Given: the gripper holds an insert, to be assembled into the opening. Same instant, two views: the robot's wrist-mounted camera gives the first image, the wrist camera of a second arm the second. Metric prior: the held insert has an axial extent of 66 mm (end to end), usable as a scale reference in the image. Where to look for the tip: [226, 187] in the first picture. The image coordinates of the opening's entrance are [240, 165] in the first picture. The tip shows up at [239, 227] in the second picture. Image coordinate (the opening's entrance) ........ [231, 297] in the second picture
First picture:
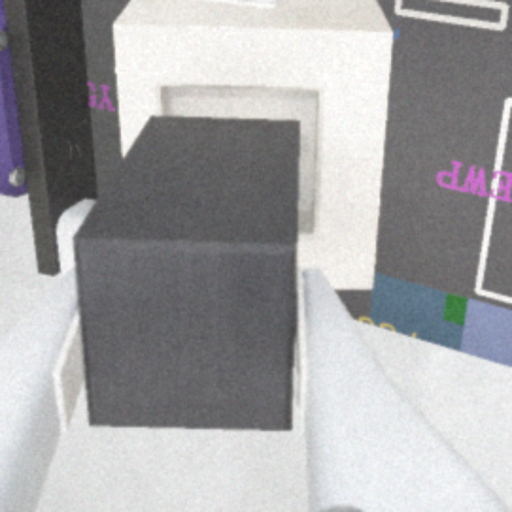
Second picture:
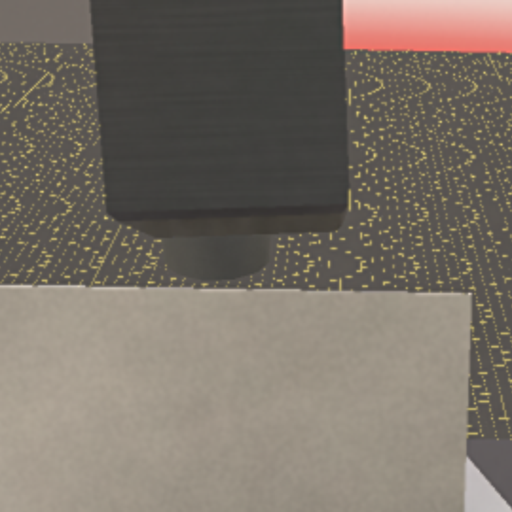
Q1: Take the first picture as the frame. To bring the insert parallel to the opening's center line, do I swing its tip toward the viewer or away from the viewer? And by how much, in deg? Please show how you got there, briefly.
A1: If it were straight, the insert would be seen about 22° from end-on
It's seen about 19° from end-on
Its rear end leans 22 - 19 = 3° toward the viewer, so its tip points away from the viewer
Final answer: 3° toward
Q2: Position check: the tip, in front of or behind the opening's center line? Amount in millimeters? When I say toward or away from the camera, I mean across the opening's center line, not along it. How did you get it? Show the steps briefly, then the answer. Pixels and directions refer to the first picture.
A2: The first picture: tip at [226, 187], opening at [240, 165]
The second picture: tip at [239, 227], opening at [231, 297]
Let g be the gap along the axis, d the offset away from the first picture's camera, and s the offset to the right in the first picture
s ≈ -2.3 mm
In the first picture it looks 4.6 mm out along the axis: 0.35 g + 0.94 d + 0.02 s = 4.6
In the second picture it looks 9.5 mm out along the axis: 1.0 g + 0.01 d - 0.04 s = 9.5
Solving: g = 9.4 mm, d = 1.4 mm
Final answer: 1.4 mm behind
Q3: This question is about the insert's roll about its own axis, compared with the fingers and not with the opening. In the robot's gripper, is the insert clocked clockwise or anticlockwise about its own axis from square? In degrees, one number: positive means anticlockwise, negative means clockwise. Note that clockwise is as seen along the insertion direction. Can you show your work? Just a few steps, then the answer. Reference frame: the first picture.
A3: Across its tip, its midline runs from [159, 185] to [293, 189]
Square in the fingers, that would run from [159, 185] to [293, 189]
So it's rolled about 0°
Final answer: 0
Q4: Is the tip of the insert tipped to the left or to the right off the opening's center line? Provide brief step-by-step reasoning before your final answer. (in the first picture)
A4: Tip at [226, 187]
50 mm back along its center line: [199, 293]
If it were straight, that would be at [209, 309]
The difference has a component of 11.9 px to the left
At about 6.63 px/mm, that's 11.9 / 6.63 = 1.8 mm
Its rear end leans asin(1.8 / 50) = 2° that way, so its tip points to the right
Final answer: Right
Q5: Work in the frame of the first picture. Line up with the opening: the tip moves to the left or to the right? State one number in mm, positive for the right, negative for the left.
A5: 2.3
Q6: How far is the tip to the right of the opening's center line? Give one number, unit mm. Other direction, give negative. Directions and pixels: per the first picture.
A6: -2.3
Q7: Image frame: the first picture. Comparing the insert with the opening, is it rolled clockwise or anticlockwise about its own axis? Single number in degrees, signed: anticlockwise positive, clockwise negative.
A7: 0
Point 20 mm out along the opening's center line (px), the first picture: [236, 202]
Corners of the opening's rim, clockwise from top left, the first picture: [159, 88], [319, 92], [314, 236], [166, 233]
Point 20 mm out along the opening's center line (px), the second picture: [231, 150]
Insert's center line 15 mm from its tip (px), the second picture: [232, 112]
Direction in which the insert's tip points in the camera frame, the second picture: [0.04, 0.99, 0.16]
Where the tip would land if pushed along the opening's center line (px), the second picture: [238, 296]
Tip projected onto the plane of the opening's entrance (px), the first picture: [228, 170]
